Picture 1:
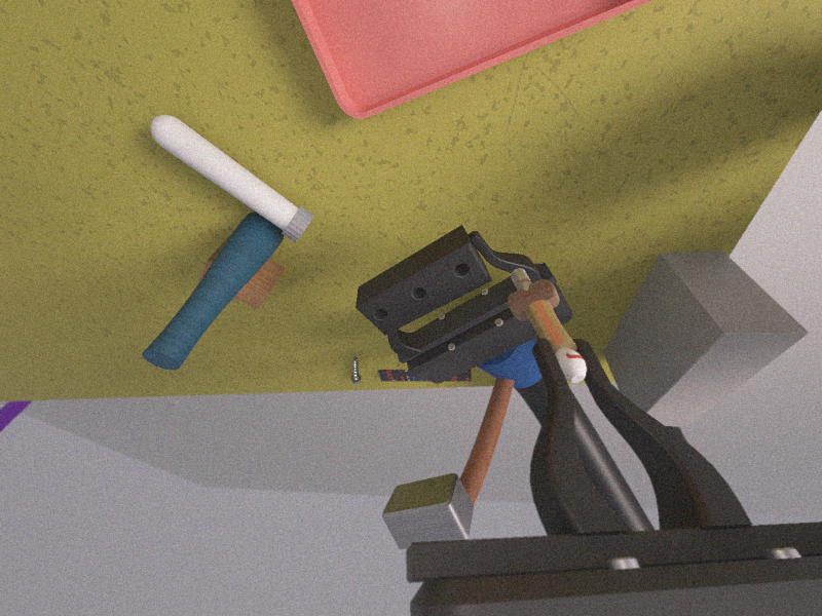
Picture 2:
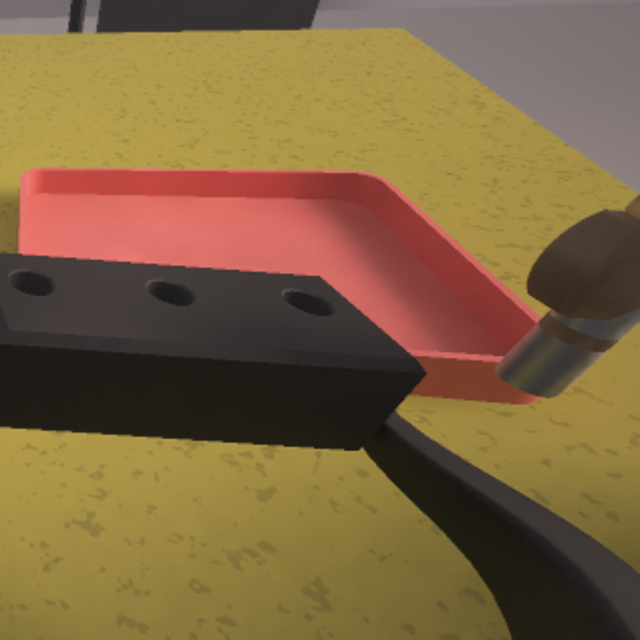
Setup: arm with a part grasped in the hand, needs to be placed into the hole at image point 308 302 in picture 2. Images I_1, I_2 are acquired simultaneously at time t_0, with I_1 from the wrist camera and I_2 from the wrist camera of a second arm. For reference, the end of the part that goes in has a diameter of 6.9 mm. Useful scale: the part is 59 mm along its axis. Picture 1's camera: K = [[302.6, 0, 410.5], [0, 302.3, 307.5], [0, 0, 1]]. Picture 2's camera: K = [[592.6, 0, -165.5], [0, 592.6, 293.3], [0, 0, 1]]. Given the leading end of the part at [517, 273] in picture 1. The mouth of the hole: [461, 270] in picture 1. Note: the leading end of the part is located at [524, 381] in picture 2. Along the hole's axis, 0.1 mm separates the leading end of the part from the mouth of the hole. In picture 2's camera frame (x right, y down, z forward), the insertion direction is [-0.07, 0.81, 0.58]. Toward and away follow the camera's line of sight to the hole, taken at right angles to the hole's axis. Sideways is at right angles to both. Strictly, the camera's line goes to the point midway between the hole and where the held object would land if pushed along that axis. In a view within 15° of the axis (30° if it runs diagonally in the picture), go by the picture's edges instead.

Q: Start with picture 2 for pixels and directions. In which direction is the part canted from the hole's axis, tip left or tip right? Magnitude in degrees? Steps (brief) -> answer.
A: Tip at [524, 381]
10 mm back along its center line: [581, 327]
If it were straight, that would be at [581, 327]
The difference has a component of 0.0 px right
At about 11.16 px/mm, that's 0.0 / 11.16 = 0.0 mm
Its back end leans asin(0.0 / 10) = 0° that way
Final answer: 0°
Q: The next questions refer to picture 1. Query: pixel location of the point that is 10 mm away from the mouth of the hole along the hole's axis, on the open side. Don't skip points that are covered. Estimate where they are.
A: [466, 283]
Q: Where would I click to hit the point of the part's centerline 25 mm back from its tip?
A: [537, 308]
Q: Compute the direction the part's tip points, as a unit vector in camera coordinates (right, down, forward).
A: [-0.06, -0.65, 0.76]
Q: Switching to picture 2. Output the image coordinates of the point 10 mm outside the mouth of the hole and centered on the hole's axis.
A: [342, 250]
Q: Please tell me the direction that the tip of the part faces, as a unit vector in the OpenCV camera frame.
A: [-0.07, 0.81, 0.58]
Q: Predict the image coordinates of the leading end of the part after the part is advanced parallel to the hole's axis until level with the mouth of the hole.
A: [524, 382]
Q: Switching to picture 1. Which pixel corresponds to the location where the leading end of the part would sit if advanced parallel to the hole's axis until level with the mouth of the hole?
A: [517, 273]
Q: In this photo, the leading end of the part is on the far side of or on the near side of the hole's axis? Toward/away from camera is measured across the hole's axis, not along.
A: far side
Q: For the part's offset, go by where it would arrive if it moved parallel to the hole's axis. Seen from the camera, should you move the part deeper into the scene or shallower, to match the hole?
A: Shallower
